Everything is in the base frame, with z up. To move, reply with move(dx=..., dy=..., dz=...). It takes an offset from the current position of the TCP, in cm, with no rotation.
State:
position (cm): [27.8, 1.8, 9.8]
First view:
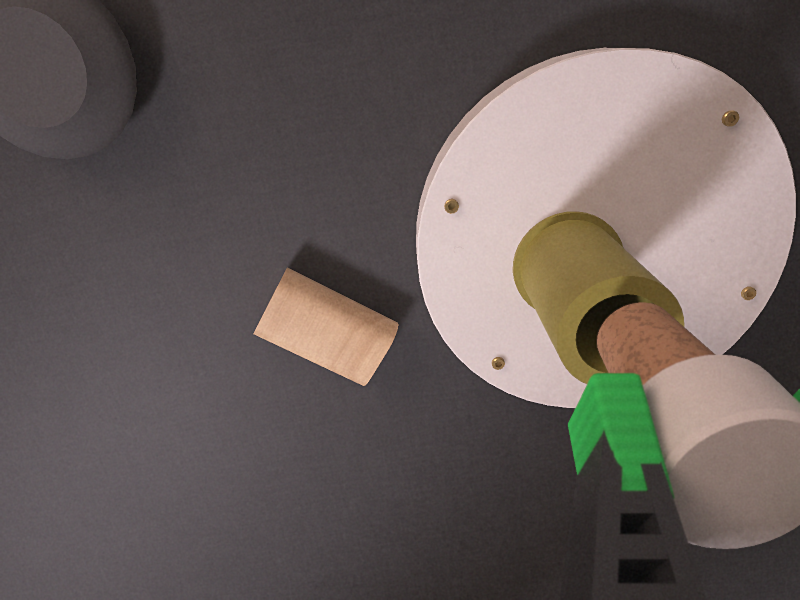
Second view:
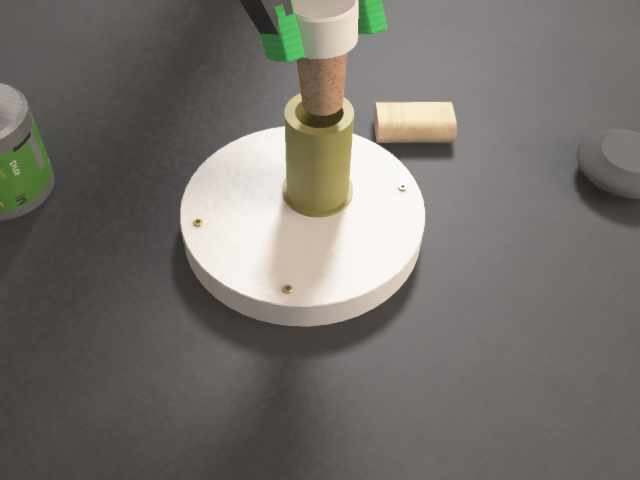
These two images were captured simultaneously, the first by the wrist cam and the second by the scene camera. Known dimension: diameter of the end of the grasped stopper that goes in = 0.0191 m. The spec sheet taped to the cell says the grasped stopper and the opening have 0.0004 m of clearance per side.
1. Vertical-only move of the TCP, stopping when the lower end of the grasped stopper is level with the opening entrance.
move(dx=0.0, dy=0.0, dz=-0.7)
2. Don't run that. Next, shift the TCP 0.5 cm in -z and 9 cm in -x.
move(dx=-9.0, dy=0.0, dz=-0.5)
